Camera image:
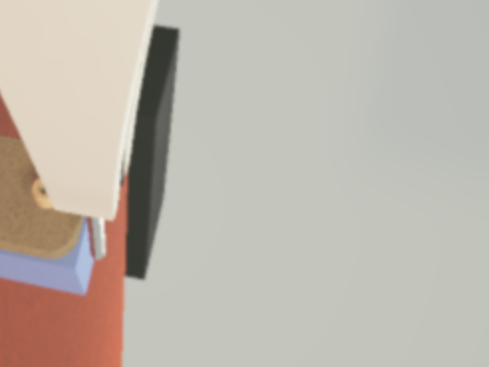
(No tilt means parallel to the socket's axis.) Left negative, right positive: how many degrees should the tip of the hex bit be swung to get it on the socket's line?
4°
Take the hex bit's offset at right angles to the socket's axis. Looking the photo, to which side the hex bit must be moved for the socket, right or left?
Left
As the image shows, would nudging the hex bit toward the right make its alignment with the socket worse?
Yes
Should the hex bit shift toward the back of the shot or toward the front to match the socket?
Toward the back
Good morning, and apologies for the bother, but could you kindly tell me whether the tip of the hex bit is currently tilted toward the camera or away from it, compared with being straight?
Toward
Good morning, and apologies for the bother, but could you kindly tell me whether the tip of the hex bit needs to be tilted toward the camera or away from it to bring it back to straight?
Away
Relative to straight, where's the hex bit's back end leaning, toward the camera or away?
It's leaning away from the camera.
